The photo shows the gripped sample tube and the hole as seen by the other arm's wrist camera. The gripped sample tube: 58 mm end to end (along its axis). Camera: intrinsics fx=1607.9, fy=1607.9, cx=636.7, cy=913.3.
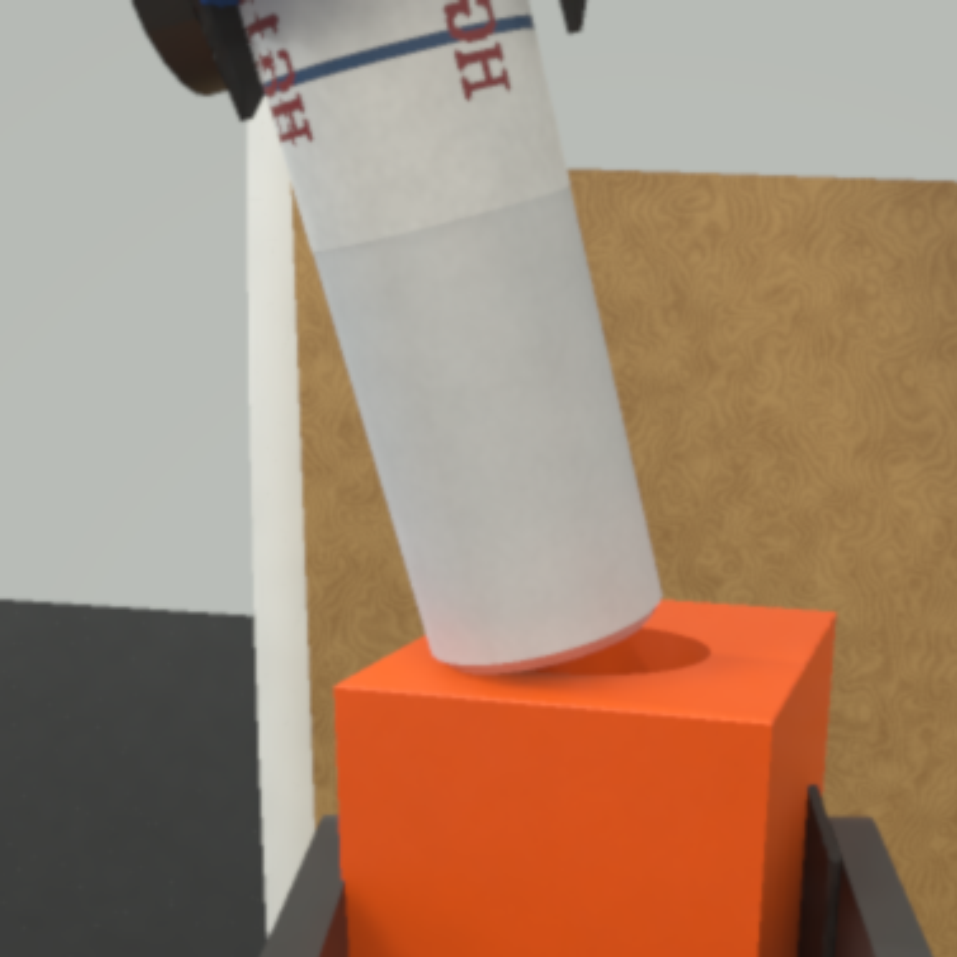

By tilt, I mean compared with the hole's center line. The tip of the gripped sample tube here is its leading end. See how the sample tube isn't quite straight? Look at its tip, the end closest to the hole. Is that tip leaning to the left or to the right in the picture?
Right

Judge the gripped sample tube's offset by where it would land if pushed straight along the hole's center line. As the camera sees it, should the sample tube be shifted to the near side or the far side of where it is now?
the far side

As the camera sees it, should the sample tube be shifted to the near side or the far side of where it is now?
the far side

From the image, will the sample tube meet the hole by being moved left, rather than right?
No

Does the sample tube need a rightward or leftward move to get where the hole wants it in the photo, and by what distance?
Rightward, 2.8 mm

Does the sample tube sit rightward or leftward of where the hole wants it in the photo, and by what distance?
Leftward, 2.8 mm

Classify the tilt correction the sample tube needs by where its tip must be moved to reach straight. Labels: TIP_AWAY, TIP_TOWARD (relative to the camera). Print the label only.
TIP_TOWARD
